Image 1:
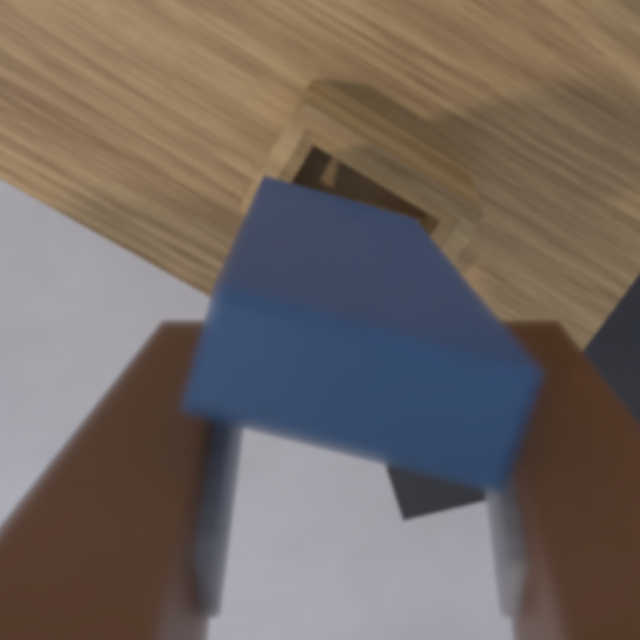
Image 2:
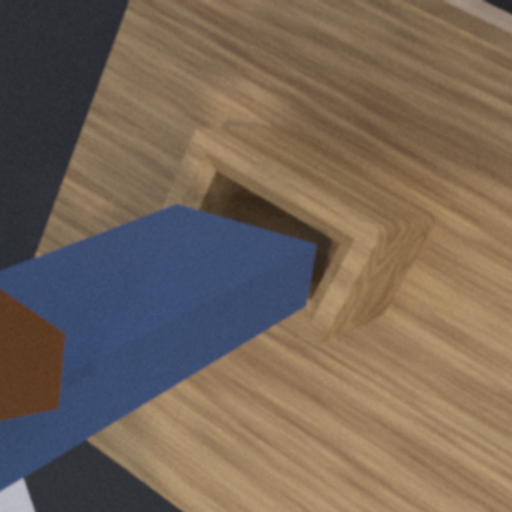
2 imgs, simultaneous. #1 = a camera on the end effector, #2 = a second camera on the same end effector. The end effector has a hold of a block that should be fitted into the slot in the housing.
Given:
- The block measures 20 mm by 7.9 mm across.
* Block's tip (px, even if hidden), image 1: (331, 226)
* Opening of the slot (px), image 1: (361, 212)
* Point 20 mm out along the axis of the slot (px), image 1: (356, 254)
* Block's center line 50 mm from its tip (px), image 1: (346, 303)
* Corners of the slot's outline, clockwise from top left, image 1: (312, 147), (441, 224), (408, 275), (281, 200)
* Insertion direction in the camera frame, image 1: [0.03, -0.35, 0.93]
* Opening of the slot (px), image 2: (256, 235)
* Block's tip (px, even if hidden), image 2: (243, 252)
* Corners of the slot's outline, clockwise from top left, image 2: (209, 170), (334, 245), (305, 302), (184, 227)
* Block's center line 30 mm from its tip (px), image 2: (99, 321)
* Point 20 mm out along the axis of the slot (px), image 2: (185, 249)
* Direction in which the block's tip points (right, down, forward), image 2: [0.58, -0.36, 0.73]
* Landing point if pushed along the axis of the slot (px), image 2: (281, 243)
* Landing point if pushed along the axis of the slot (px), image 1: (335, 203)

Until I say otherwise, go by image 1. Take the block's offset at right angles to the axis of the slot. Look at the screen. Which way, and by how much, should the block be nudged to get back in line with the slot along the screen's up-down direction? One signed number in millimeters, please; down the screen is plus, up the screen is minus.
+1.2 mm

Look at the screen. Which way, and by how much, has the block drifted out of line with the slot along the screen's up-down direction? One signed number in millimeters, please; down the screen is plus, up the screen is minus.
-1.2 mm

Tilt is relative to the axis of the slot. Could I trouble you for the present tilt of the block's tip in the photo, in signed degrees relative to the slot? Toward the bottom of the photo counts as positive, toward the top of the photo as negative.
+8°

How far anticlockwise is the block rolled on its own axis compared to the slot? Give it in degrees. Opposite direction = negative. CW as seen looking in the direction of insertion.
15

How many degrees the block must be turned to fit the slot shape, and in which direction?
15° clockwise

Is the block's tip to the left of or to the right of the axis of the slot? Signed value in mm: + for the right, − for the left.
-3.5

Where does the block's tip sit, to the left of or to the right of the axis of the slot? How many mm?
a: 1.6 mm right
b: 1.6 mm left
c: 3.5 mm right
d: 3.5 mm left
d

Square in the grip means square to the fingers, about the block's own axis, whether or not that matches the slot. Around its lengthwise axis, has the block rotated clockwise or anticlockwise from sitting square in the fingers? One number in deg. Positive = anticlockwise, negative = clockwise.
-16

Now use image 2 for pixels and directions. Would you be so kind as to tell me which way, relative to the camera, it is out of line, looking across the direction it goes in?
Toward the camera

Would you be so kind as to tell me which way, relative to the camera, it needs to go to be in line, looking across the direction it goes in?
Away from the camera

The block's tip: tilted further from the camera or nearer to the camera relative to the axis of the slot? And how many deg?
Nearer, 6 degrees

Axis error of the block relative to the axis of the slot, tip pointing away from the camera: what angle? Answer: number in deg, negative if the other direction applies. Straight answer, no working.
-6

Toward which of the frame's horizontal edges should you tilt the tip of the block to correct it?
Toward the bottom edge

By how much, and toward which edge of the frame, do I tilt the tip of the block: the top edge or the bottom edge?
7° toward the bottom edge
